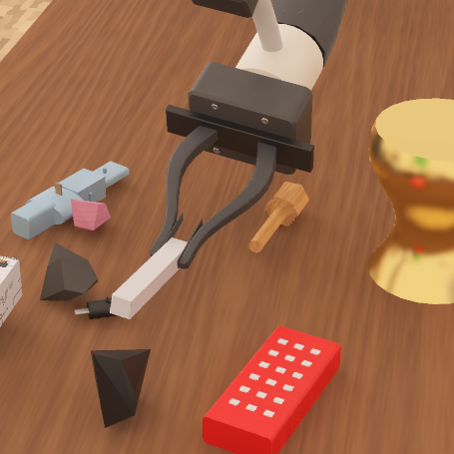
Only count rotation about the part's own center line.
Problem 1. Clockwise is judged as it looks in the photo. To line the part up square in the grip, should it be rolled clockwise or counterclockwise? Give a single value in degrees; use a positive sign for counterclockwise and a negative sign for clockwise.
1
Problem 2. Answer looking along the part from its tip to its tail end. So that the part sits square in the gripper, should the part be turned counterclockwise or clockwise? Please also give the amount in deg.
Counterclockwise, 1°
